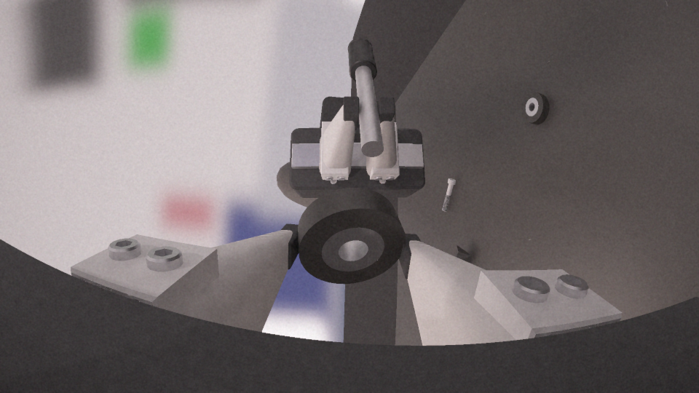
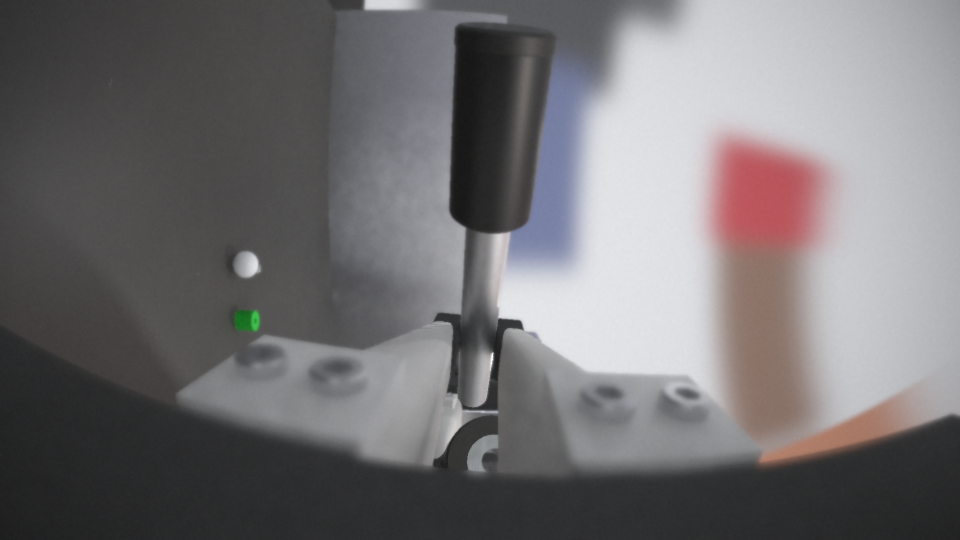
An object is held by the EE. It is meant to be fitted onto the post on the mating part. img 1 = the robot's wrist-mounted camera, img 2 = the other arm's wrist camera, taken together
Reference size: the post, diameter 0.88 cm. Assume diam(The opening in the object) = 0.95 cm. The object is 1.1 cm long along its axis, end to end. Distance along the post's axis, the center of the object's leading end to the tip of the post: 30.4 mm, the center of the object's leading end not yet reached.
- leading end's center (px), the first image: (348, 227)
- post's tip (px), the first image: (372, 149)
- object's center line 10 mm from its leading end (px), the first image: (352, 248)
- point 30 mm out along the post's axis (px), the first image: (379, 213)
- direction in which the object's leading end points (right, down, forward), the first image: [-0.16, -0.59, 0.80]
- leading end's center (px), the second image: (495, 461)
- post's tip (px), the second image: (472, 394)
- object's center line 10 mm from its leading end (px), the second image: (489, 464)
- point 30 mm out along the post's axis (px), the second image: (467, 438)
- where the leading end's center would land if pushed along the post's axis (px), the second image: (505, 420)
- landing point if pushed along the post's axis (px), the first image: (346, 163)

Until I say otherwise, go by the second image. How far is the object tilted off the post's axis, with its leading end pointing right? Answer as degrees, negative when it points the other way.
9

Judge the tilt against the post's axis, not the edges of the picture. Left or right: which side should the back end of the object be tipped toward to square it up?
Right

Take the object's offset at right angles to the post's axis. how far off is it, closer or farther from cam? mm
closer, 7.0 mm

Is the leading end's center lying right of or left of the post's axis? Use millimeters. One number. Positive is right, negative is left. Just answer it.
10.7

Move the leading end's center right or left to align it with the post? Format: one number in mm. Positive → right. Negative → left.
-10.7

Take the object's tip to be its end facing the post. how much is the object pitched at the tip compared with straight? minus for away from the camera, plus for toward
+16°

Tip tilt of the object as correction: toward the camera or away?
As correction, the tip should be tilted 16° away from the camera.
